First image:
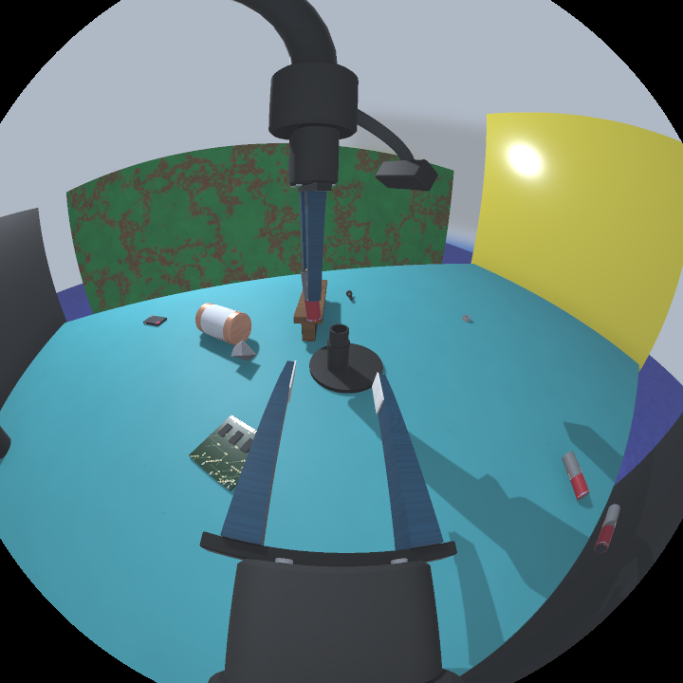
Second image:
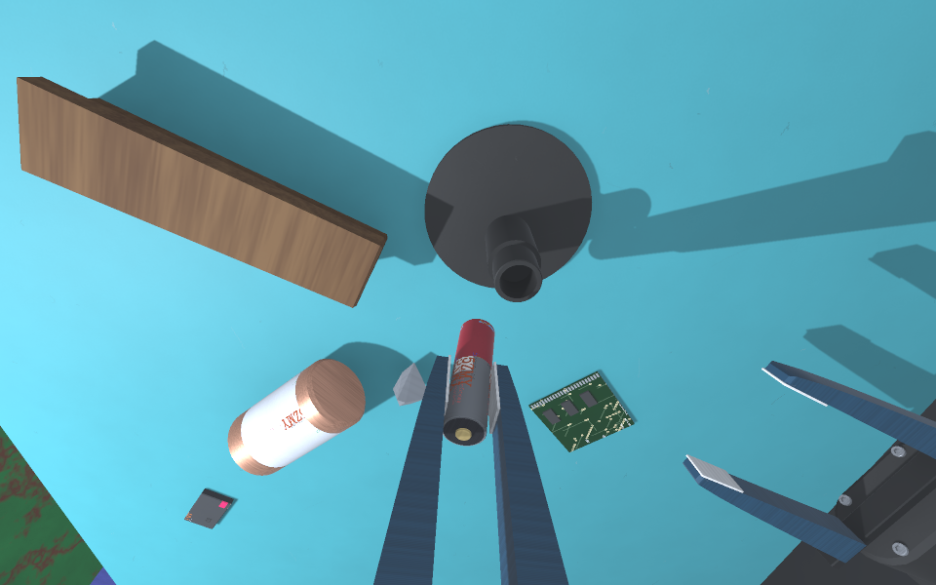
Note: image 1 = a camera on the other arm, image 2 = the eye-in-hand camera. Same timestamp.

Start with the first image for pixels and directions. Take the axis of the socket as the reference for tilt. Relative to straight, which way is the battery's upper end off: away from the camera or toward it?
Its upper end is off away from the camera.
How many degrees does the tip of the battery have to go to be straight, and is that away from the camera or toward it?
4°, away from the camera
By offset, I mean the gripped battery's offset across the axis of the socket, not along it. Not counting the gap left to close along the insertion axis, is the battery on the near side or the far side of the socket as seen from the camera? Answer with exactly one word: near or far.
far
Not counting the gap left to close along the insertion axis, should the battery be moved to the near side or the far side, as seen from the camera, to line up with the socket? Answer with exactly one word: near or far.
near
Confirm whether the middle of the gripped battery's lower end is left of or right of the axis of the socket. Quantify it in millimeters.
Left, 24.9 mm
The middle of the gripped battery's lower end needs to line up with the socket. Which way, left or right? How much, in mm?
Right, 24.9 mm
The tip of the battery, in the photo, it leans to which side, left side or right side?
right
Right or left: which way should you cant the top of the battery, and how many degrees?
Right, 6 degrees
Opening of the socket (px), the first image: (339, 328)
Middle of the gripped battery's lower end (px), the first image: (314, 319)
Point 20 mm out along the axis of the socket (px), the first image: (340, 310)
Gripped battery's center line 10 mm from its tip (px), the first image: (313, 310)
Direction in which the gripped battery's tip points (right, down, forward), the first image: [0.08, 0.88, 0.47]
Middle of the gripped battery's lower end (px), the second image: (477, 331)
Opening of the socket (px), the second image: (518, 282)
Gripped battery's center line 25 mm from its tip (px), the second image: (471, 374)
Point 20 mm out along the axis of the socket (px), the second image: (524, 308)
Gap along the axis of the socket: 6.6 mm
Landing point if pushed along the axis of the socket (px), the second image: (477, 322)
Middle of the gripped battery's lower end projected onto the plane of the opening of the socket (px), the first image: (314, 325)
